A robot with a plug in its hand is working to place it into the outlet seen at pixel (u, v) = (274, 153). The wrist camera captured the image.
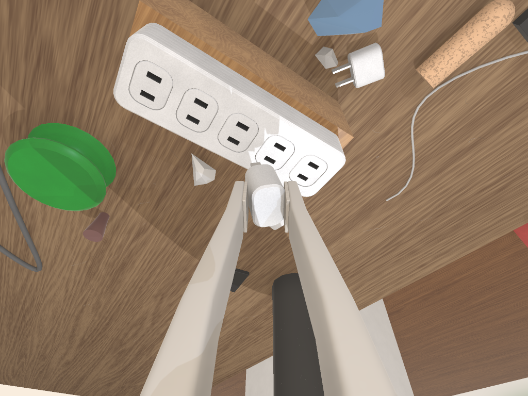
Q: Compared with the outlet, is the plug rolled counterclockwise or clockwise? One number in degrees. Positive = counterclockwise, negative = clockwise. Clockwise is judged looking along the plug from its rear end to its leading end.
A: 32
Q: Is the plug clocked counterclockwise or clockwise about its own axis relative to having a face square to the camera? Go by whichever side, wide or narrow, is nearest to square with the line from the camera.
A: Clockwise
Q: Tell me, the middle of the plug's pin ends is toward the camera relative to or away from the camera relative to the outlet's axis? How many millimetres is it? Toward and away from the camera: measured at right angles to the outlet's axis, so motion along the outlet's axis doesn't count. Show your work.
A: Leading end at (255, 172), outlet at (274, 153)
Gap along the axis ≈ 19.9 mm
Pushed straight in, it lands at (256, 154)
Its miss has a component of 1.1 px away from the camera
Scale that way ≈ 1.2 px/mm
Offset = 1.1 / 1.2 = 0.9 mm
=> Away, 0.9 mm
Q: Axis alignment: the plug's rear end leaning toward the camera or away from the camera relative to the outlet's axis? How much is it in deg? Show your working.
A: Leading end at (255, 172)
30 mm back along its center line: (265, 198)
If it were straight, that would be at (254, 203)
The difference has a component of 4.7 px toward the camera
At about 1.29 px/mm, that's 4.7 / 1.29 = 3.6 mm
Its rear end leans asin(3.6 / 30) = 7° that way, so its leading end points away from the camera
=> Toward, 7 degrees
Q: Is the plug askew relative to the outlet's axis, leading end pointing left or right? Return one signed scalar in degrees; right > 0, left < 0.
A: -12
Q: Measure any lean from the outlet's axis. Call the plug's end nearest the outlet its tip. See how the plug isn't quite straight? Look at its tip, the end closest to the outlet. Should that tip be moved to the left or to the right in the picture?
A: Right
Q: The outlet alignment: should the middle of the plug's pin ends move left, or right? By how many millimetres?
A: Right, 13.1 mm
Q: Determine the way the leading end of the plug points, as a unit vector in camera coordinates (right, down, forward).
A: [-0.21, -0.56, 0.80]
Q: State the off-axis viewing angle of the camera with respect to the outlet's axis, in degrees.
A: 34 degrees
